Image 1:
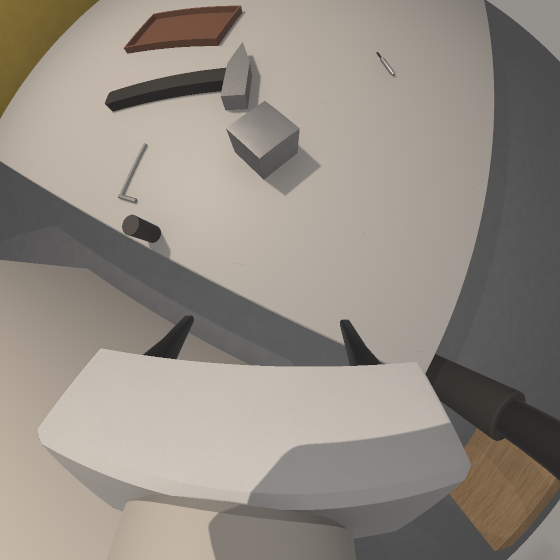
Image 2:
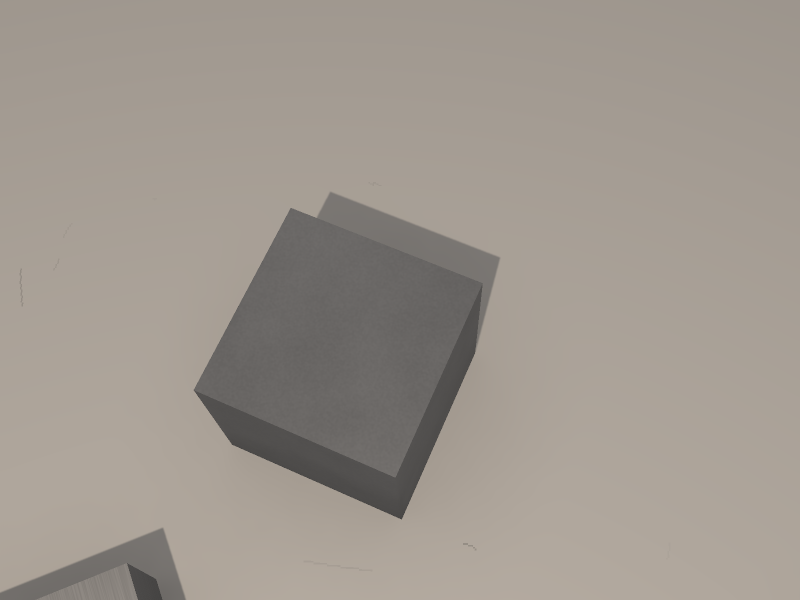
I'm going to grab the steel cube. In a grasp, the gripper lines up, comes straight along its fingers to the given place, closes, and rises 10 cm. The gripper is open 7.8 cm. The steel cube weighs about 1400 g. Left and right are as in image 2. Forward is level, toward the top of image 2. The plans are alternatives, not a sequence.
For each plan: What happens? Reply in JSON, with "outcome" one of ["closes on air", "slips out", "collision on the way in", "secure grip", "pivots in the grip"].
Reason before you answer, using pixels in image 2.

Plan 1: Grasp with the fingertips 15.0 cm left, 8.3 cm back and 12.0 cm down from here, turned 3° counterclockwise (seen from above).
Open fingertips: [336, 226] and [461, 469]
Their height above the table: 3.9 cm
Way in: clear.
The fingers overlap it by 2.0 cm from their tips.
They meet a corner or a slope.
That's too steep for friction to hold.
Answer: {"outcome": "slips out"}

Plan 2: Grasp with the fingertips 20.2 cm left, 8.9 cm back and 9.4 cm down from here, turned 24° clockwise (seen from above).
Open fingertips: [170, 489] and [198, 194]
Their height above the table: 6.4 cm
Way in: clear.
Between the pads: nothing. They close 1.8 cm to the side of it.
Answer: {"outcome": "closes on air"}
